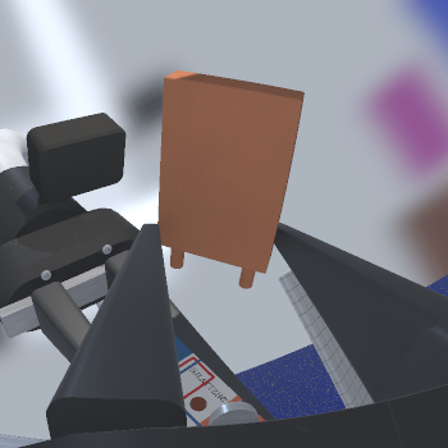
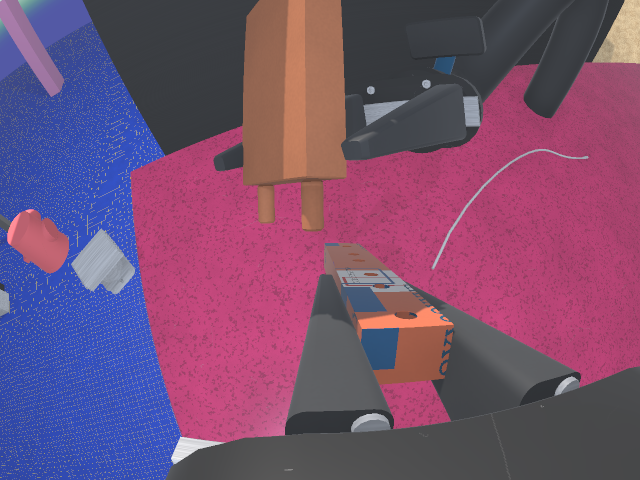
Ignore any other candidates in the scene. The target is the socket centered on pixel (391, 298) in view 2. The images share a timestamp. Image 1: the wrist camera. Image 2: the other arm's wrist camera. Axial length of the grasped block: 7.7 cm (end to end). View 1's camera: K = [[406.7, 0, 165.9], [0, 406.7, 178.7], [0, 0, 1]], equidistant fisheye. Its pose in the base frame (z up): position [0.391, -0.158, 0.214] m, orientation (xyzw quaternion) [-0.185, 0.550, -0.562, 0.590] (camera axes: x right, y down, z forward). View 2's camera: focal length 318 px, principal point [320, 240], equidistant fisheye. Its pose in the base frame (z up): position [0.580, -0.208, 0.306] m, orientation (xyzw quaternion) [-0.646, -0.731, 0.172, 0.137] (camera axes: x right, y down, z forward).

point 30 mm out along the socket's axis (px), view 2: [397, 200]
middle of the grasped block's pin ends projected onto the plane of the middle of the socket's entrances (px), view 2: [286, 298]
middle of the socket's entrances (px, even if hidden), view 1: [145, 347]
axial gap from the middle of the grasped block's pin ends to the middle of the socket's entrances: 21.6 mm
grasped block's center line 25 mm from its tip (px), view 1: [217, 224]
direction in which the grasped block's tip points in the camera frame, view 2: [0.02, 0.99, 0.14]
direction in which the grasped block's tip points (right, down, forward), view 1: [-0.05, 0.88, 0.48]
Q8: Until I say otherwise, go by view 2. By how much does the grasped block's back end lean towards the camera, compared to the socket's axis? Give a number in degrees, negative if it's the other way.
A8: +1
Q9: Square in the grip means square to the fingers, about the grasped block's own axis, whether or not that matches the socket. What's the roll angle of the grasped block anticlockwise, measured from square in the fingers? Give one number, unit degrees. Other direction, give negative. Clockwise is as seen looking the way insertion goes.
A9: -25
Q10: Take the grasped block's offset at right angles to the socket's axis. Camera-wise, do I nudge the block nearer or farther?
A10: farther
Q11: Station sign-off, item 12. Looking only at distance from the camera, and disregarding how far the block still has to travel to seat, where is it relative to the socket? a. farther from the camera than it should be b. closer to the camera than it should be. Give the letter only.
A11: b
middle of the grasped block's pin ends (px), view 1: [210, 275]
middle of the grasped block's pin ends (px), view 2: [286, 226]
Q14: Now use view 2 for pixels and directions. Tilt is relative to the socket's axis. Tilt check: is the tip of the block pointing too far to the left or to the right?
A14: right
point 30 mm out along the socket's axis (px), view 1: [144, 297]
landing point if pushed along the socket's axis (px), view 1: [205, 310]
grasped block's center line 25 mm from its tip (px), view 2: [284, 138]
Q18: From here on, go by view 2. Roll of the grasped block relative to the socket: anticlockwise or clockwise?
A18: anticlockwise
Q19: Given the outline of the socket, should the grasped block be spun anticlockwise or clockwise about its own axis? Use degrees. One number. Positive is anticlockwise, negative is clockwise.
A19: -30
